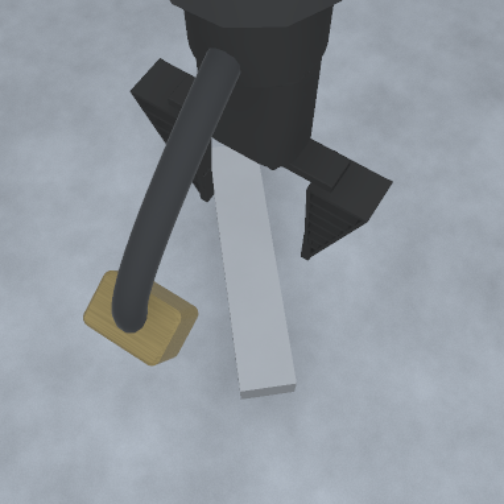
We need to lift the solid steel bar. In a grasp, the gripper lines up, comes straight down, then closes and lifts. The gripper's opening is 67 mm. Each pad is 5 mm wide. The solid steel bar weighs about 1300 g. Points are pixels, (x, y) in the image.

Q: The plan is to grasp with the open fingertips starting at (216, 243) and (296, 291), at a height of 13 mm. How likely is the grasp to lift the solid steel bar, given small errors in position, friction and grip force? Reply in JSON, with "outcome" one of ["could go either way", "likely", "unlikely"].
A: {"outcome": "unlikely"}
